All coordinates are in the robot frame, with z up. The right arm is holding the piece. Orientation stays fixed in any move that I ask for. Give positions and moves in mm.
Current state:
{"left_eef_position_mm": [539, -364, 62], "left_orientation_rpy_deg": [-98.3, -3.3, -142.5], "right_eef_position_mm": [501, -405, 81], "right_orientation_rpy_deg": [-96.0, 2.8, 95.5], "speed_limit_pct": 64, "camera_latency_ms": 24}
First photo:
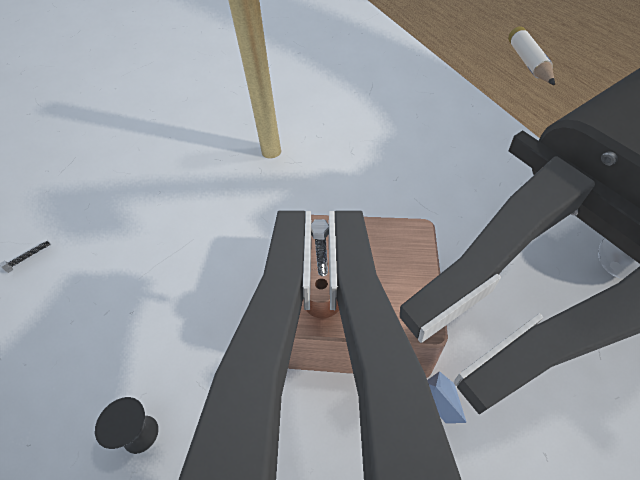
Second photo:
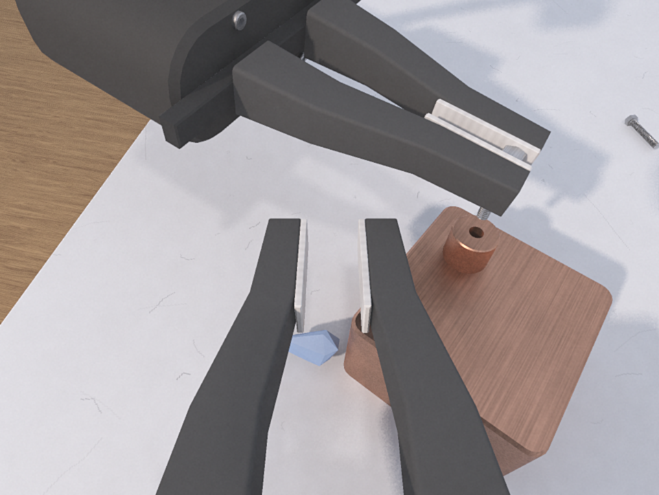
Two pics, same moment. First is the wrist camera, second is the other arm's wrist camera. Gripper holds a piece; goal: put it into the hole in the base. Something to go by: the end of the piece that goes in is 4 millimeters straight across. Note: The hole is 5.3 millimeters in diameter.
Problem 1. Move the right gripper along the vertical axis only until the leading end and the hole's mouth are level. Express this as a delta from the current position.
[0, 0, -9]
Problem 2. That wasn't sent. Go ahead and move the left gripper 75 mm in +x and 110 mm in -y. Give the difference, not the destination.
[75, -110, 0]
